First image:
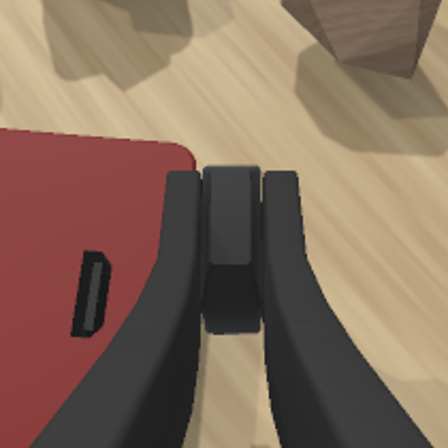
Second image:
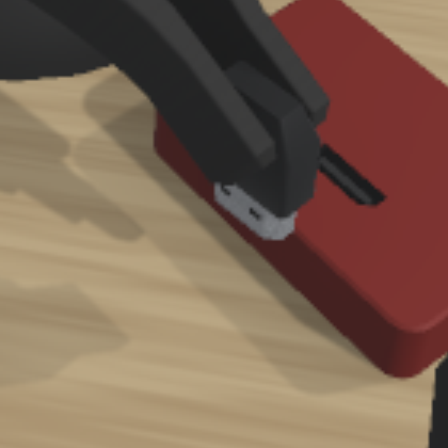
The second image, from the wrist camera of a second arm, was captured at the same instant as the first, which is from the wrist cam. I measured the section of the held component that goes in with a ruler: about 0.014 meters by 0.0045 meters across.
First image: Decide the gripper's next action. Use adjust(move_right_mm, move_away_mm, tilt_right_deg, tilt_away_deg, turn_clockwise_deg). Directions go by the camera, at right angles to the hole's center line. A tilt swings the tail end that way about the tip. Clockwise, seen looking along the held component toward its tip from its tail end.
adjust(-20.5, 6.6, 2, 2, 4)
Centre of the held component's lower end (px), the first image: [234, 288]
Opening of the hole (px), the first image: [92, 294]
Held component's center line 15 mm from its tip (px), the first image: [232, 253]
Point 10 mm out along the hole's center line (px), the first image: [82, 271]
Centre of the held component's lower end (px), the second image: [249, 212]
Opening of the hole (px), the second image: [345, 177]
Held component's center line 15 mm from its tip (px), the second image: [255, 148]
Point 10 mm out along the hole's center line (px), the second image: [352, 138]
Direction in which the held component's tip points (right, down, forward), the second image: [0.05, 0.72, 0.69]
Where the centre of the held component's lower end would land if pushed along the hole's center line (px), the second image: [245, 244]
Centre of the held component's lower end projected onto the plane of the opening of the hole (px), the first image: [234, 306]
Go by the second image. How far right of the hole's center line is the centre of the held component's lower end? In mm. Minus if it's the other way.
-14
